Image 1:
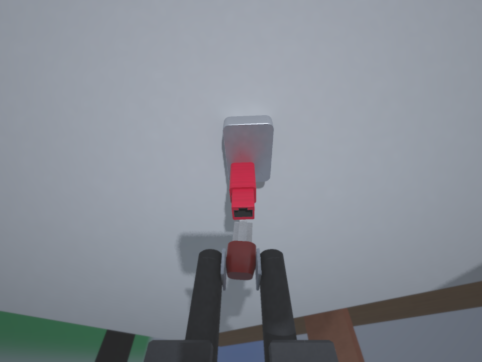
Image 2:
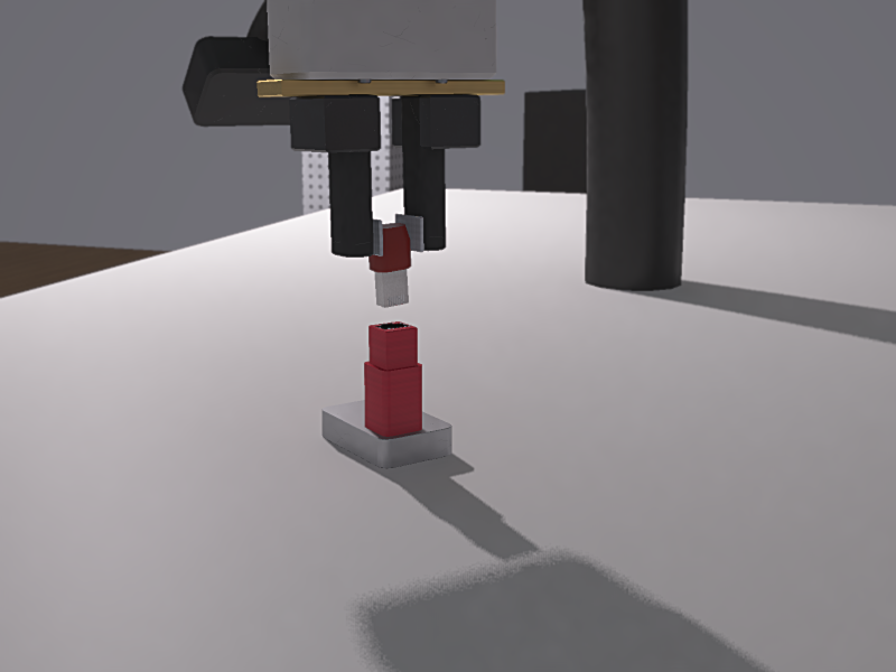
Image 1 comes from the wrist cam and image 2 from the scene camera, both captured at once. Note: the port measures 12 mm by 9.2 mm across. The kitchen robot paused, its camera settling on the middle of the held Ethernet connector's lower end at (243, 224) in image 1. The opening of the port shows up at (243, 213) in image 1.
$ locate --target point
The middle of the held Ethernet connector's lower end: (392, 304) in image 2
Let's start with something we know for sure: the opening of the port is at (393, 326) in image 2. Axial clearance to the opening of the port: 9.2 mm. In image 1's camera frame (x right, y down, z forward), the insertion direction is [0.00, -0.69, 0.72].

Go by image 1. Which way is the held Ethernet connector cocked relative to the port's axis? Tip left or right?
right
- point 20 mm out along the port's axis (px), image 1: (243, 239)
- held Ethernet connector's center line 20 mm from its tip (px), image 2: (389, 256)
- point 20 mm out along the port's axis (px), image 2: (392, 278)
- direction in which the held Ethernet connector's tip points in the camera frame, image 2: [0.05, 0.96, 0.26]
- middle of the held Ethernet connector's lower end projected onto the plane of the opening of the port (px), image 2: (392, 326)
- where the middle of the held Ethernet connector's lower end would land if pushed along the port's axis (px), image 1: (243, 213)

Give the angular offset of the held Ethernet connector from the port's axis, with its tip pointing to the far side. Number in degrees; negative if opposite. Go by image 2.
2

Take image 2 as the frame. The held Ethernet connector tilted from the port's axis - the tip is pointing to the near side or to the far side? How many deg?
2° to the far side

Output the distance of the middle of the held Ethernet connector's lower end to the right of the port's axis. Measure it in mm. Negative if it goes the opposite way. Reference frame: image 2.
0.0
